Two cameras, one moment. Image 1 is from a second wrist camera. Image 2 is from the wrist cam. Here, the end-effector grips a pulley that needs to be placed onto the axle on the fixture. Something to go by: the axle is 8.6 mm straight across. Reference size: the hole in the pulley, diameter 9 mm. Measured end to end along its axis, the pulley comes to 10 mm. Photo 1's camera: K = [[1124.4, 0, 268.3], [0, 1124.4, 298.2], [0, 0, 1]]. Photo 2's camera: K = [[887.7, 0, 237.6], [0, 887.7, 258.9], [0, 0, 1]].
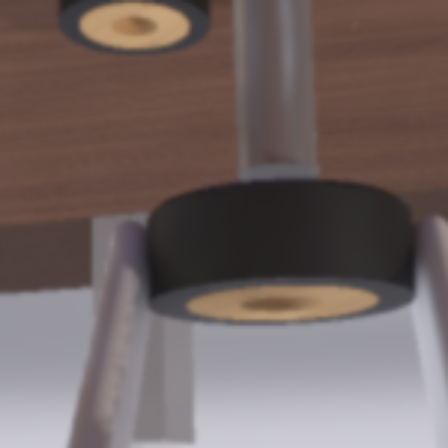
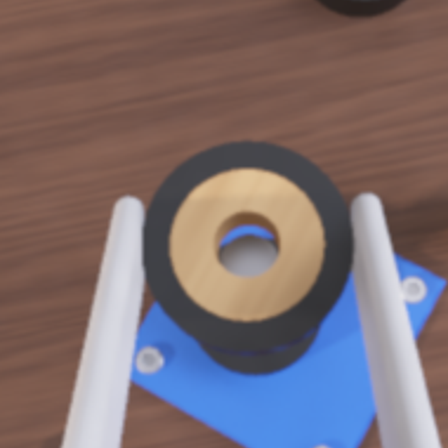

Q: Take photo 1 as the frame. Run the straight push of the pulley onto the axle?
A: Yes. It's lined up and straight, so slide it straight on.
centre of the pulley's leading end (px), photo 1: (279, 213)
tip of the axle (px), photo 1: (277, 174)
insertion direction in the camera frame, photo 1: [-0.03, -0.98, 0.17]
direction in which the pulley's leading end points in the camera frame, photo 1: [-0.03, -0.98, 0.18]
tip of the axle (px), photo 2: (249, 261)
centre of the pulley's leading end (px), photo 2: (248, 256)
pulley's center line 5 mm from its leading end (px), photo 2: (247, 250)
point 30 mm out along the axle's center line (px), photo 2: (243, 216)
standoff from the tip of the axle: 4 mm
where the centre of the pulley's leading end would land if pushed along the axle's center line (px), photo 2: (249, 262)
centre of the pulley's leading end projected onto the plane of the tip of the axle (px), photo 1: (277, 174)
